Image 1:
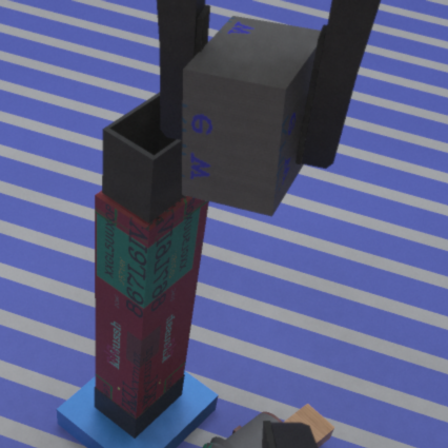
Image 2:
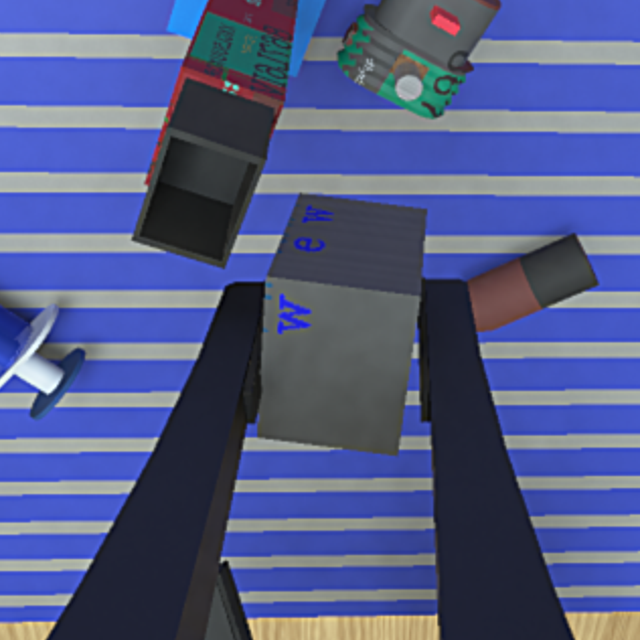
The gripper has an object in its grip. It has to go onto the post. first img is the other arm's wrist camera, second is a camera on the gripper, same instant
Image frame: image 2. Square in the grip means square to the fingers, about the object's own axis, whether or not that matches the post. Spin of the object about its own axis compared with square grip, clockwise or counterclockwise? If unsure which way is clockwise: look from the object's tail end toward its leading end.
clockwise
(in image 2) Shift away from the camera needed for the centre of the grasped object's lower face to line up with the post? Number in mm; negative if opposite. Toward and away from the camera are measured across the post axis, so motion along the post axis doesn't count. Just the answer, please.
-7.6
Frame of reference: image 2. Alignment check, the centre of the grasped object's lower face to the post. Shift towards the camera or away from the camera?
towards
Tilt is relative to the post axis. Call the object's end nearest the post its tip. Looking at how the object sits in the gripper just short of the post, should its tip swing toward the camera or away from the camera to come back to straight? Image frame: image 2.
Its tip should swing 5° toward the camera.
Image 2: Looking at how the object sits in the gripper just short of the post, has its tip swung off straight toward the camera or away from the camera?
Its tip has swung 5° away from the camera.
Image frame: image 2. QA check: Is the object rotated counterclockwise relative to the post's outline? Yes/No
Yes
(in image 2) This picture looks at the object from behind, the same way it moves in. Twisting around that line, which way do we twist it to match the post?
Clockwise.
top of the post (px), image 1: [158, 123]
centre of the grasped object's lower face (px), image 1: [247, 174]
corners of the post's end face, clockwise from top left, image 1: [102, 128], [163, 89], [213, 117], [153, 160]
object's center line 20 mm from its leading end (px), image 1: [255, 75]
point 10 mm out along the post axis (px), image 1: [161, 80]
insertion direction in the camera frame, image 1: [-0.05, 0.59, 0.80]
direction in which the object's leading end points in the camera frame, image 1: [0.02, 0.70, 0.72]
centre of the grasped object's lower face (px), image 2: [355, 273]
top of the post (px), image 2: [197, 201]
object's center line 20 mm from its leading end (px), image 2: [339, 349]
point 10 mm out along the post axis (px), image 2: [186, 239]
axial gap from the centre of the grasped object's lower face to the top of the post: 2.2 mm
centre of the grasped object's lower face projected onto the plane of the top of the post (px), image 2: [355, 264]
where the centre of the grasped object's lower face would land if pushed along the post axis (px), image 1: [246, 183]
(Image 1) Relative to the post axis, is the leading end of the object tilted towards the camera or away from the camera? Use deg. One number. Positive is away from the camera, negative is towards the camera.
-7
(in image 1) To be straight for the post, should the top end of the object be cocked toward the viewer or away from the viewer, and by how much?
Toward the viewer, 7°
